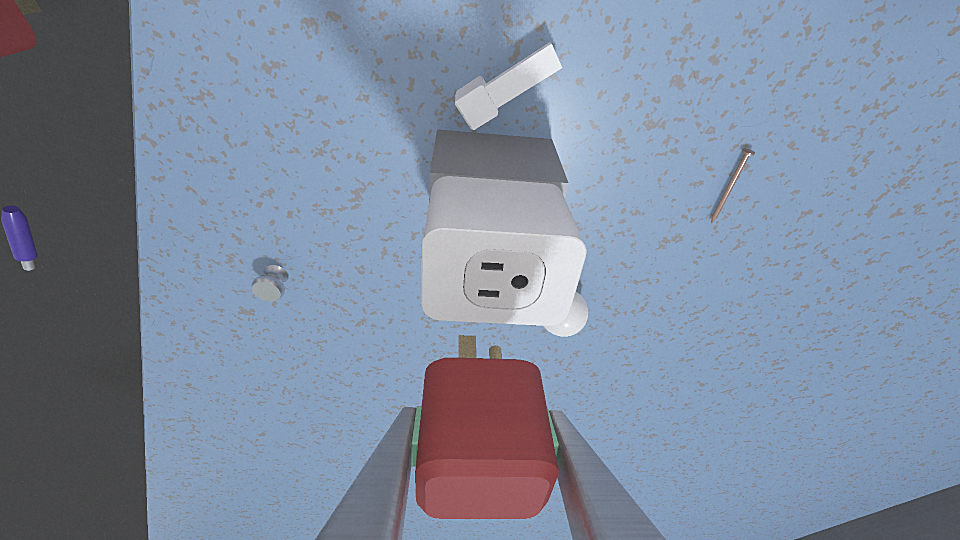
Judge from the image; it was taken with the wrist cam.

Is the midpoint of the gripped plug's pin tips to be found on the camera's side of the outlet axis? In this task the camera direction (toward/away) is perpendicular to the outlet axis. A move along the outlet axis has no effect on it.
no
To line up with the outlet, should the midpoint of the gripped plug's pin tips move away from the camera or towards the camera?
towards
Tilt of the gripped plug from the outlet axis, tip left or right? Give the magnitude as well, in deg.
0°
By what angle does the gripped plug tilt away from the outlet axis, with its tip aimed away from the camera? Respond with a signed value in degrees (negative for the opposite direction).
-1
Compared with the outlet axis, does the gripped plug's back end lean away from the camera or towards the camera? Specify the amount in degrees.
away, 1°
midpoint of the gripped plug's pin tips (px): (479, 348)
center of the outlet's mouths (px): (504, 281)
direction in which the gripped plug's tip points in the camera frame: [-0.03, -0.60, 0.80]
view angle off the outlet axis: 38°
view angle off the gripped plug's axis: 48°
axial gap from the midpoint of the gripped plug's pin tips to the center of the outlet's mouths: 13 mm
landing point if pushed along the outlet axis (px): (478, 325)
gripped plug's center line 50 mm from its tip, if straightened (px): (483, 480)
